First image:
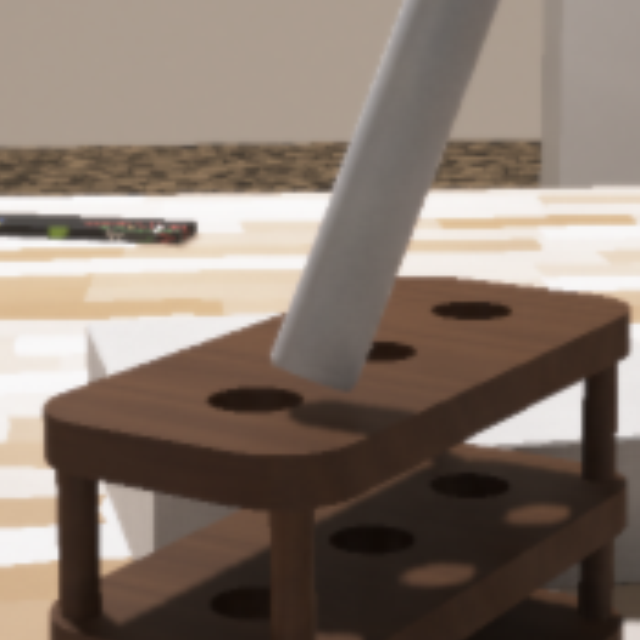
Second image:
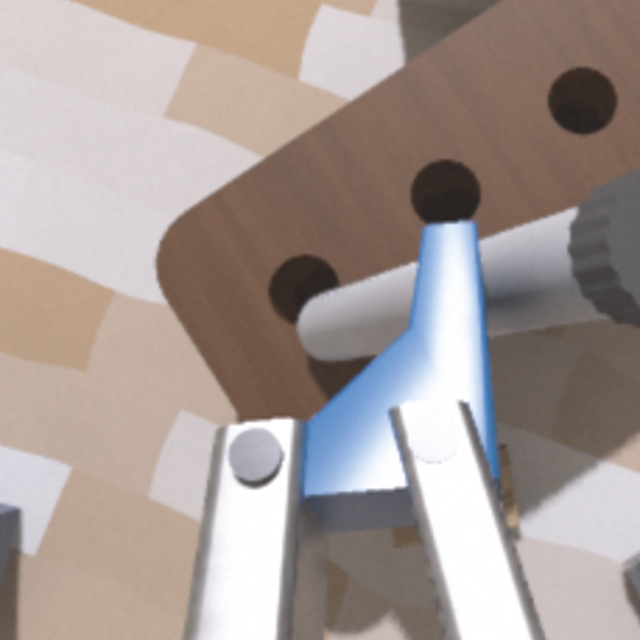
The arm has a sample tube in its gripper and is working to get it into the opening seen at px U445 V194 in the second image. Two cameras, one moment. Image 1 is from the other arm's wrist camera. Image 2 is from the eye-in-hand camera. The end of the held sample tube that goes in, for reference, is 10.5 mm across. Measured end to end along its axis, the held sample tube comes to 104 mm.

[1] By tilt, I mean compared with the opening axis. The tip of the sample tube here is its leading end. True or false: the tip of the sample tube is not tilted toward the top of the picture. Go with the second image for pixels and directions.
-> True
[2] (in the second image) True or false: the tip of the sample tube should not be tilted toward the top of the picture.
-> False
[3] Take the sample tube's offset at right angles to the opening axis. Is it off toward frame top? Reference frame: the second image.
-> No
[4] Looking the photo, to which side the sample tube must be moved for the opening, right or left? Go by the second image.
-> Right
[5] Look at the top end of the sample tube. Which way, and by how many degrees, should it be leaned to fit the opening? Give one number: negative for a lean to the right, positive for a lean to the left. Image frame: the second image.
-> +23°
